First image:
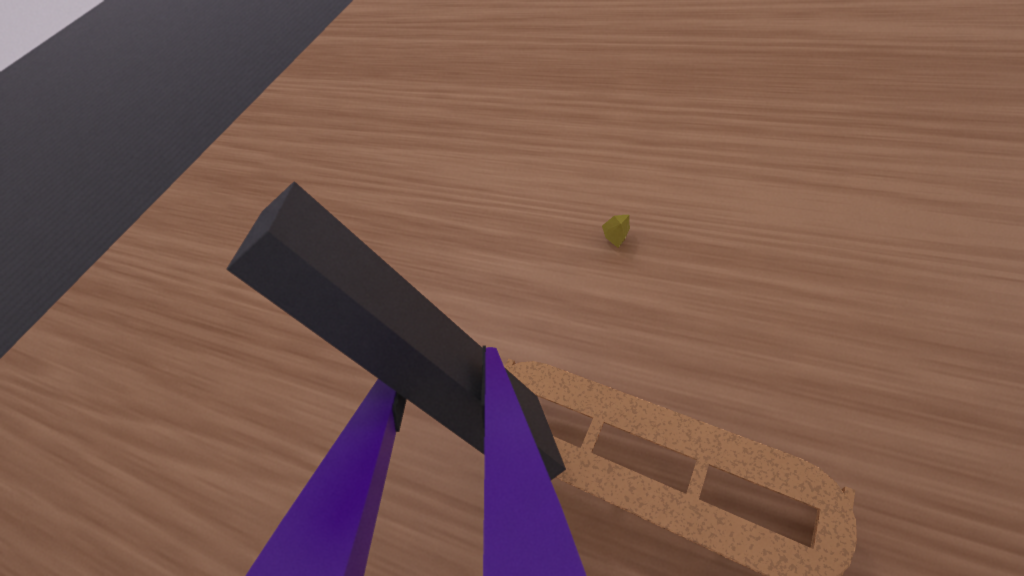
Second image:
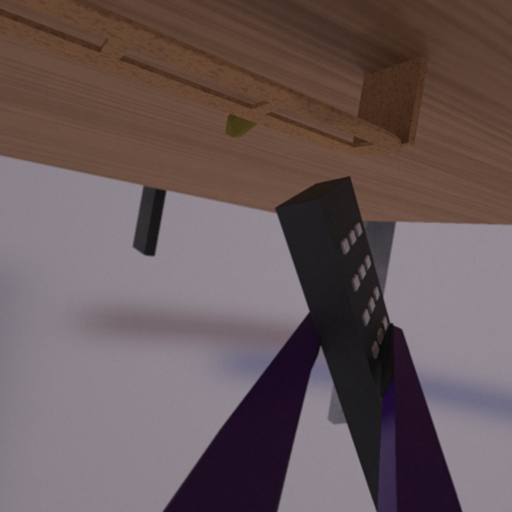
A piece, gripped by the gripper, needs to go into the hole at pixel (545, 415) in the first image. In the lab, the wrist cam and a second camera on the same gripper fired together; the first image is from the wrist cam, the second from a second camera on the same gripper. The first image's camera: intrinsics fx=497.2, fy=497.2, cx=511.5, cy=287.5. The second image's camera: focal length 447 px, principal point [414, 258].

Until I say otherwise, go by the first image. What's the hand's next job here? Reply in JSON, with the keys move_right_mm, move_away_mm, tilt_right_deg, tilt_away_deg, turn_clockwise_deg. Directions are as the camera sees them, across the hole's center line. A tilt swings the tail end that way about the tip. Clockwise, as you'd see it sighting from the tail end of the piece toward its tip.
{"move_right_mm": 6.8, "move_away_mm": 16.8, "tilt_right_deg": 20, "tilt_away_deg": -22, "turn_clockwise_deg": -40}
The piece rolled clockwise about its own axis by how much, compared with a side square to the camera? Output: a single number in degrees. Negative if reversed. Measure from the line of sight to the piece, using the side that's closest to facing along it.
24
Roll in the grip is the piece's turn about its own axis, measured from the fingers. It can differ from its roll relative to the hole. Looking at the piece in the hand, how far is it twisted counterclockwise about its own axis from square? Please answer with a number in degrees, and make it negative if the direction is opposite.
13
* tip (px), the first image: [536, 440]
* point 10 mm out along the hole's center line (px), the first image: [542, 406]
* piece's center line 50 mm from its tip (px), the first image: [442, 363]
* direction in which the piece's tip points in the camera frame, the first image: [0.60, 0.62, 0.50]
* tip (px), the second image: [316, 189]
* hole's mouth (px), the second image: [322, 130]
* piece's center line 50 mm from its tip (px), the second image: [359, 331]
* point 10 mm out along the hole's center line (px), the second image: [317, 158]
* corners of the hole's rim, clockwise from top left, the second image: [264, 114], [283, 108], [375, 144], [354, 147]
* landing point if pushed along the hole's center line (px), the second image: [329, 115]
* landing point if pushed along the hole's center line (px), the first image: [545, 459]
